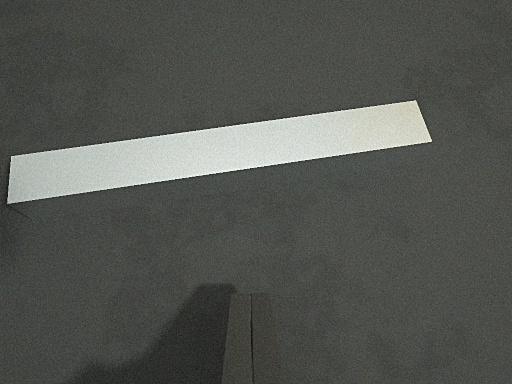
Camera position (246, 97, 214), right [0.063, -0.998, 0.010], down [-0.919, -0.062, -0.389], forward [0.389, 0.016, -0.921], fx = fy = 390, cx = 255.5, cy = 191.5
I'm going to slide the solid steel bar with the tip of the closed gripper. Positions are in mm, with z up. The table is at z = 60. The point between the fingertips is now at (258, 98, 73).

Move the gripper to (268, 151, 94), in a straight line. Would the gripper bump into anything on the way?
No.

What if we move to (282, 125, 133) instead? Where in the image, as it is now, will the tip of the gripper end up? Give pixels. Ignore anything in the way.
(143, 177)
